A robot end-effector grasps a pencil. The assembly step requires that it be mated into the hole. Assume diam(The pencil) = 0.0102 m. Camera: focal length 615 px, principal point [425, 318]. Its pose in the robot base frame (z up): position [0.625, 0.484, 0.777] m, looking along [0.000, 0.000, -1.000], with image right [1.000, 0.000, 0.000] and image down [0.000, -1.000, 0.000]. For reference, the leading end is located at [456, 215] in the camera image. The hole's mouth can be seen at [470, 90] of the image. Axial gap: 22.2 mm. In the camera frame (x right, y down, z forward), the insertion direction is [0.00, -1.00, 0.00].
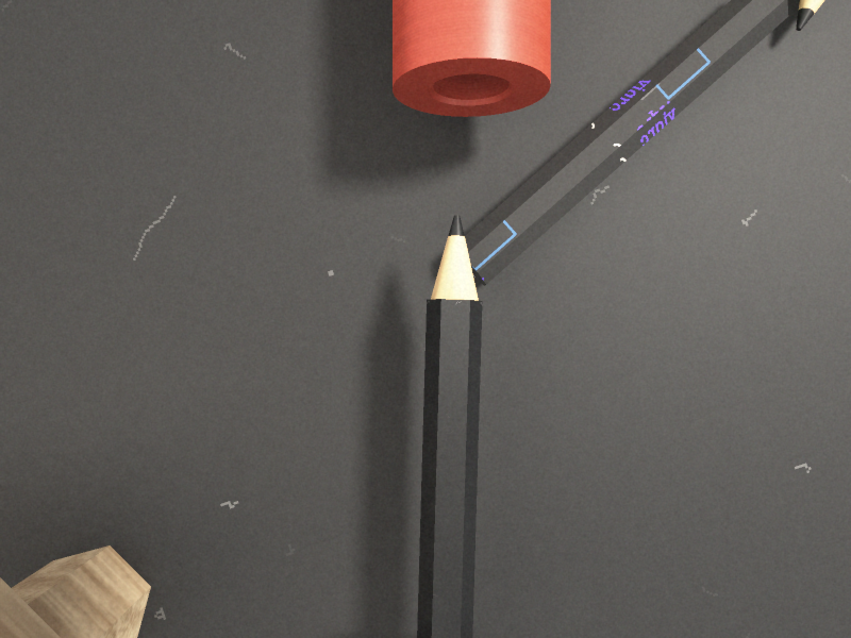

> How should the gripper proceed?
Shift the pencil 2.5 mm to the right and 1.4 mm nearer to the camera. Then push it straight in.

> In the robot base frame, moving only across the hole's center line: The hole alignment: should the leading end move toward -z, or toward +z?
+z

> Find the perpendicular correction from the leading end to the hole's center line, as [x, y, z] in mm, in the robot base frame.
[2.4, 0.0, 1.6]

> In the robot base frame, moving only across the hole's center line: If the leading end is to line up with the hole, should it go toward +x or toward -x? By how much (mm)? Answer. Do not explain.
+x, 2.4 mm
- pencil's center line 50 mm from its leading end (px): [449, 488]
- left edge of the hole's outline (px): [432, 91]
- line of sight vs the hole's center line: 70 degrees
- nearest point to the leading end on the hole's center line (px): [470, 214]
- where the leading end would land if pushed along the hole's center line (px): [456, 94]
